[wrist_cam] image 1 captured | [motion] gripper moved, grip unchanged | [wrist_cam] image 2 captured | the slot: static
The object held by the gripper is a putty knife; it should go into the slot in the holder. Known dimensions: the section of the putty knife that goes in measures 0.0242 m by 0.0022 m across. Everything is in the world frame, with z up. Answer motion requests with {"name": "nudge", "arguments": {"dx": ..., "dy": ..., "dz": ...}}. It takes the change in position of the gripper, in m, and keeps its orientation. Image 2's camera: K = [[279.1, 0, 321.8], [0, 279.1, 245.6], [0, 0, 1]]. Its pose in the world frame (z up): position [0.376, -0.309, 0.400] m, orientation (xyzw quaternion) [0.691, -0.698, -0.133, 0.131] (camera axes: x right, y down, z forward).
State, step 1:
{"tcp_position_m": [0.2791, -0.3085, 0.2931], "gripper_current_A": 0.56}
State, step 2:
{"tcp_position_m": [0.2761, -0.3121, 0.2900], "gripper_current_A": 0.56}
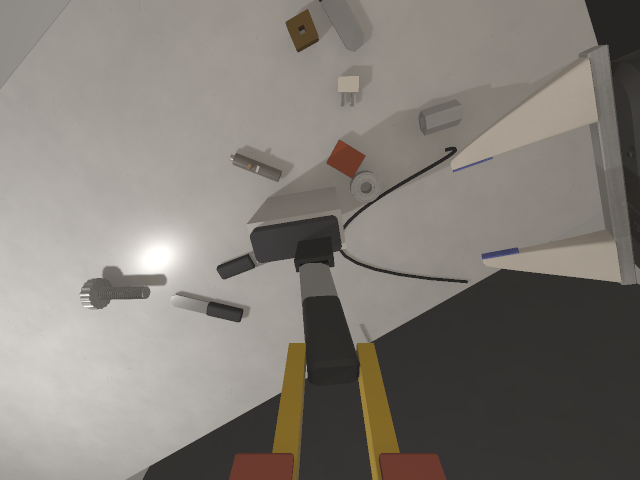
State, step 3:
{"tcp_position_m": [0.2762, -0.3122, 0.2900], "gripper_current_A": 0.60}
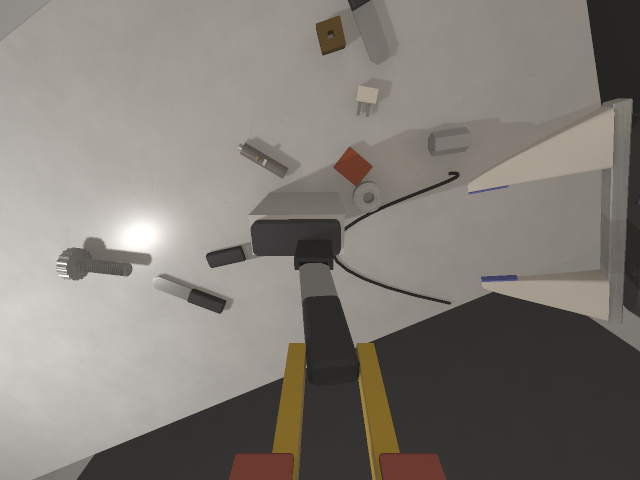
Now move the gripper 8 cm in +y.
{"name": "nudge", "arguments": {"dx": 0.0000, "dy": 0.0800, "dz": 0.0000}}

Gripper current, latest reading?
0.60 A

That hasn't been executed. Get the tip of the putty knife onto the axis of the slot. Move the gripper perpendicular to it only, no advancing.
{"name": "nudge", "arguments": {"dx": -0.0031, "dy": -0.0002, "dz": 0.0000}}
